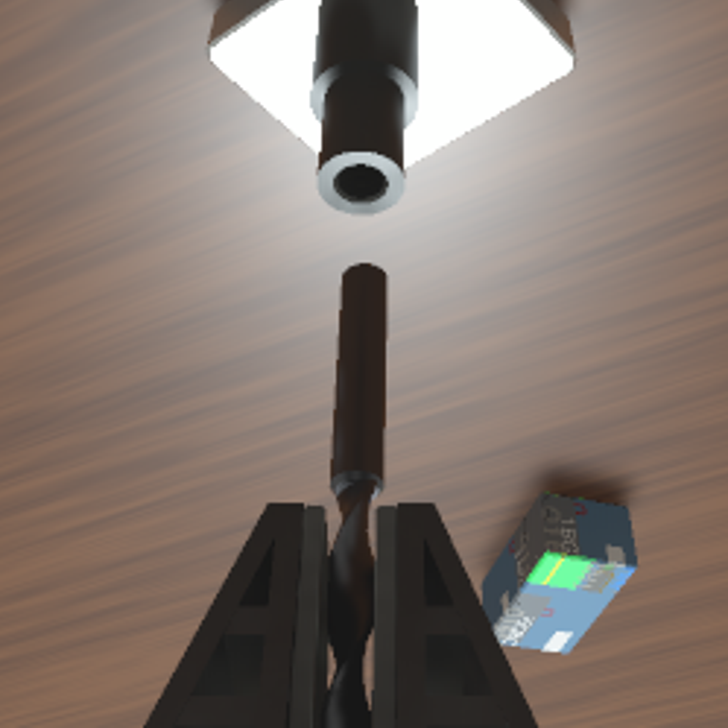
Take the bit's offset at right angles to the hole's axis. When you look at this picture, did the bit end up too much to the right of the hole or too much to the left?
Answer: right

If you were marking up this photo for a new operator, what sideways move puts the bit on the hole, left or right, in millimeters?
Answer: Left, 1.0 mm

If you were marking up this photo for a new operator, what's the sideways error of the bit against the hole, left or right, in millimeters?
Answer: Right, 1.0 mm

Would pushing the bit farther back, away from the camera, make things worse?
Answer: No

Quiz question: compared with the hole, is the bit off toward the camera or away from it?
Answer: Toward it
